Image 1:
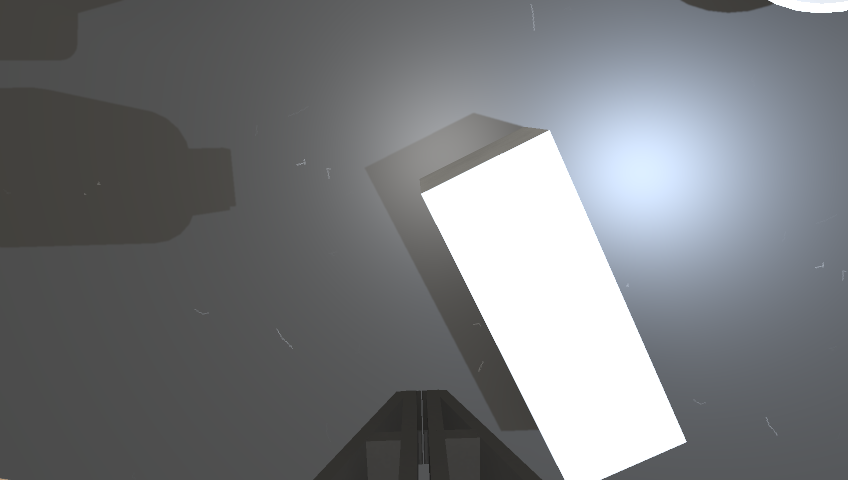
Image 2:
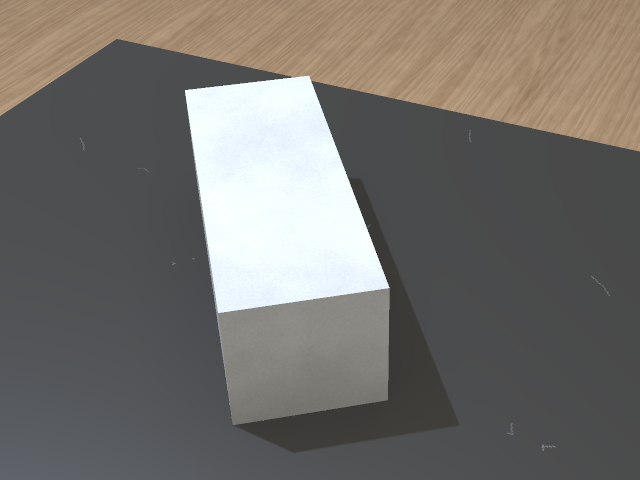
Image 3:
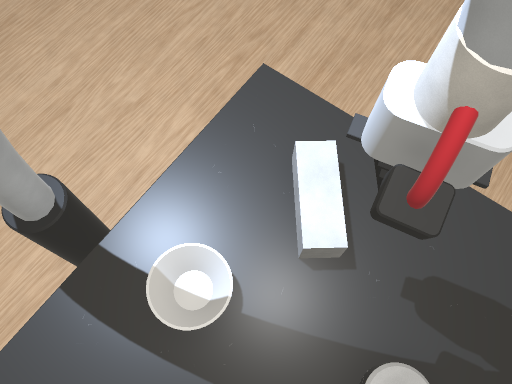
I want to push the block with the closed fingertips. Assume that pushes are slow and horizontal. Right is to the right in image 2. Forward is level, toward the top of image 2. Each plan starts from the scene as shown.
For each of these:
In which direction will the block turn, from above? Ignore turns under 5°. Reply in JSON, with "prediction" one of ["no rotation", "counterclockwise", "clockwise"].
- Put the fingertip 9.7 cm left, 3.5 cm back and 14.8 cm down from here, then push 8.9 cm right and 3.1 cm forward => {"prediction": "counterclockwise"}
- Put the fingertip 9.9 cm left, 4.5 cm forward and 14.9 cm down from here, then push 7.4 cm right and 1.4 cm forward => {"prediction": "clockwise"}
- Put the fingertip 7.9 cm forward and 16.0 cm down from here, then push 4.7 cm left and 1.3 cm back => {"prediction": "counterclockwise"}
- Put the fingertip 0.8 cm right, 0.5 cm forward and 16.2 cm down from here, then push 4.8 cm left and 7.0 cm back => {"prediction": "clockwise"}
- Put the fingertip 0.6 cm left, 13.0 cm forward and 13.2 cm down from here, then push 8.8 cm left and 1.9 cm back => {"prediction": "counterclockwise"}
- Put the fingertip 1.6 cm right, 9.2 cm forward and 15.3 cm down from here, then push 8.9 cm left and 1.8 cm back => {"prediction": "counterclockwise"}
